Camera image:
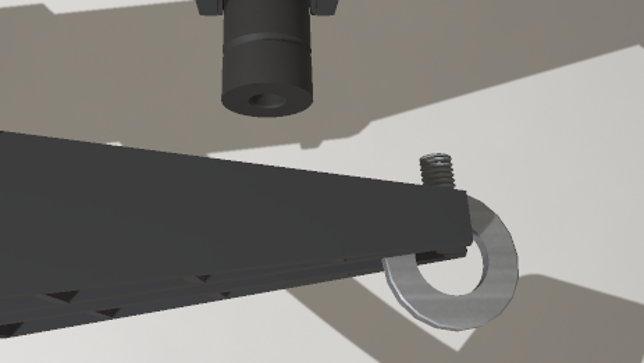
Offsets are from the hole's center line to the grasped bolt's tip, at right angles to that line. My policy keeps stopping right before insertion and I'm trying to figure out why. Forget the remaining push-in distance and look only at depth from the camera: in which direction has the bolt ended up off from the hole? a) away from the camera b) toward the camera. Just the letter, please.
a
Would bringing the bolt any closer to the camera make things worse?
No
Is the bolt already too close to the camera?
No
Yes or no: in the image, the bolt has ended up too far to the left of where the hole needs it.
No
